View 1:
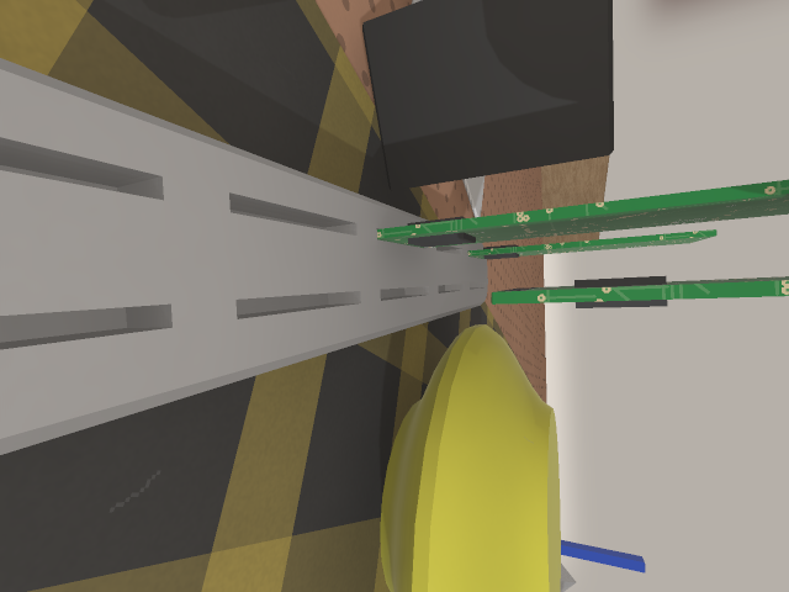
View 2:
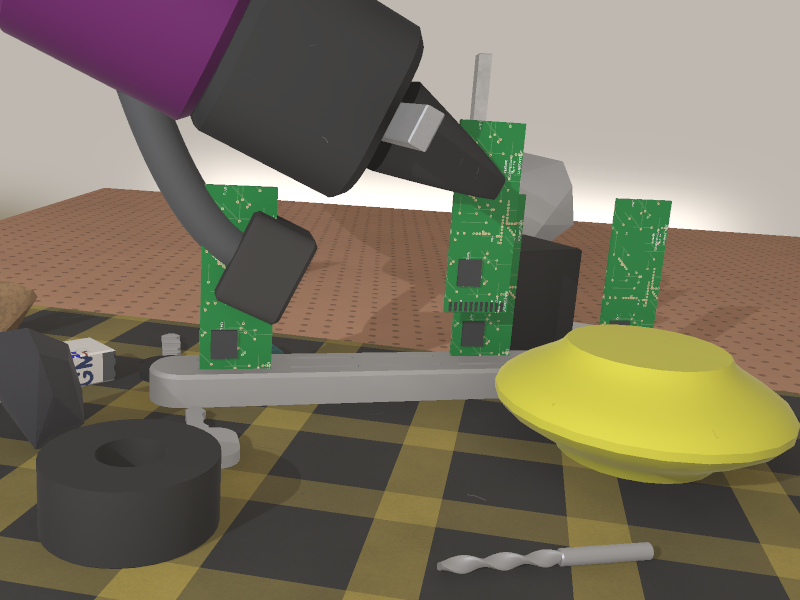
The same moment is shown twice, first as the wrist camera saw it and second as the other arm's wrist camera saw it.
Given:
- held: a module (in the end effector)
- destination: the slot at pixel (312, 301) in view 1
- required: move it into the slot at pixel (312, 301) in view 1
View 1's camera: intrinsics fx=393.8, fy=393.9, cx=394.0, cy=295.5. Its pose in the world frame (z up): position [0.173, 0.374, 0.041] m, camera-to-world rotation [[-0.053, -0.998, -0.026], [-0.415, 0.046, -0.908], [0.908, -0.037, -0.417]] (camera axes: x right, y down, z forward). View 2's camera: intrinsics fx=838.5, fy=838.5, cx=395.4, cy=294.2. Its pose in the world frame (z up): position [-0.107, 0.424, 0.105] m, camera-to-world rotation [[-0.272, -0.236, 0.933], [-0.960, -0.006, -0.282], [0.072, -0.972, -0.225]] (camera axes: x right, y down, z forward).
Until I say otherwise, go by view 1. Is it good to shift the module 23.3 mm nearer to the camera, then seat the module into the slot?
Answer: Yes. It's already straight, so go ahead.
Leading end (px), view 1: (505, 294)
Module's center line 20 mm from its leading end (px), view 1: (654, 289)
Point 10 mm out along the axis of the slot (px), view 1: (383, 299)
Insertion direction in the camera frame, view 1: [-0.91, 0.04, 0.42]
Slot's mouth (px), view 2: (409, 364)
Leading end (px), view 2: (475, 312)
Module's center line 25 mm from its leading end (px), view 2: (481, 245)
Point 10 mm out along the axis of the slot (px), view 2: (411, 338)
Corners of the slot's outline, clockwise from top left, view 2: (376, 364), (440, 363), (442, 365), (377, 366)
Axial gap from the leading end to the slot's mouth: 20.2 mm
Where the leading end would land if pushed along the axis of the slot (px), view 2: (470, 364)
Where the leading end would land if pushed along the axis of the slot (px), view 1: (390, 299)
